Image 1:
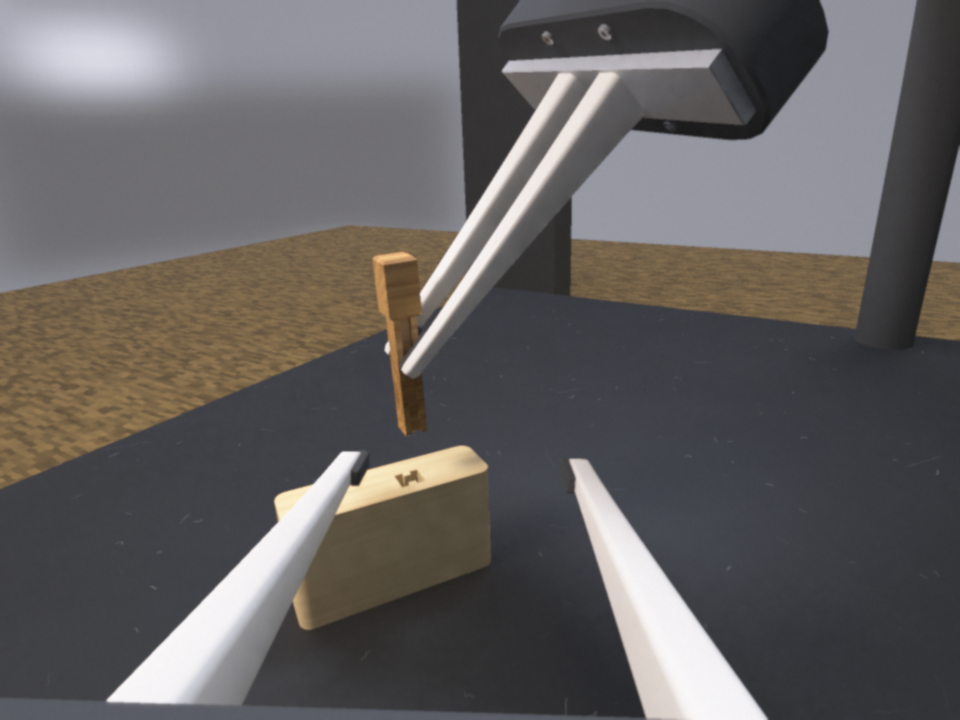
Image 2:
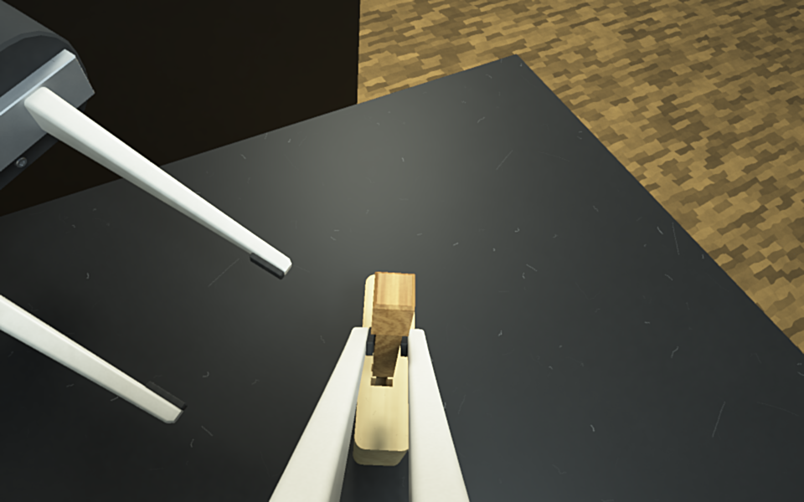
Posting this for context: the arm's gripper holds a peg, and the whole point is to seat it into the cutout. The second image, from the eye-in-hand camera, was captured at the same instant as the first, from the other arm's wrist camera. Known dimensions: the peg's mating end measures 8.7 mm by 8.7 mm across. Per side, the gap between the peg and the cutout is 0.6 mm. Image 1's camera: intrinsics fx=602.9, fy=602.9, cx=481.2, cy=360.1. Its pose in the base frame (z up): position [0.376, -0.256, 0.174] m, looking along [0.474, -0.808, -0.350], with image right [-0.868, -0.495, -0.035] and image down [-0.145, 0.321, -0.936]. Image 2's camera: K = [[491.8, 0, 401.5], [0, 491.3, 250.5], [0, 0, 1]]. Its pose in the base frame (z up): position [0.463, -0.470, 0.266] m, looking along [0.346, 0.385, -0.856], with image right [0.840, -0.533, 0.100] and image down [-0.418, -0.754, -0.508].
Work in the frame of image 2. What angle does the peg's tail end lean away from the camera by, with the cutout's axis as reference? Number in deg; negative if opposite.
1
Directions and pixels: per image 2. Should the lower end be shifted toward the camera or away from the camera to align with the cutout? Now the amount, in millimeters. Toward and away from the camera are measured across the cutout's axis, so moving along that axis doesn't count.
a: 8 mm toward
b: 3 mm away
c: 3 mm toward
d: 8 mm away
b
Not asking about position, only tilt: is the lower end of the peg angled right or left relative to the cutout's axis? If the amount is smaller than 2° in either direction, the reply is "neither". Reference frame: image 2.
neither
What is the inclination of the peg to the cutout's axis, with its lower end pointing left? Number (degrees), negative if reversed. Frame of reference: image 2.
-1
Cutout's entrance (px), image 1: (409, 477)
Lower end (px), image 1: (413, 429)
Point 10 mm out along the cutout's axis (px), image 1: (407, 455)
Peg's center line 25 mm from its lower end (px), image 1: (406, 370)
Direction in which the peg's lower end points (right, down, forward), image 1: [0.05, 0.92, 0.38]
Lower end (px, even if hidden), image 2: (383, 366)
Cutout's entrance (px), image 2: (382, 375)
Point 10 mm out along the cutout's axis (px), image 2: (383, 368)
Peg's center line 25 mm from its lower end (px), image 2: (386, 344)
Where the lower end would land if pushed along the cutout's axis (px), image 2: (379, 381)
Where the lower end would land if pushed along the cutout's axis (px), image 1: (417, 477)
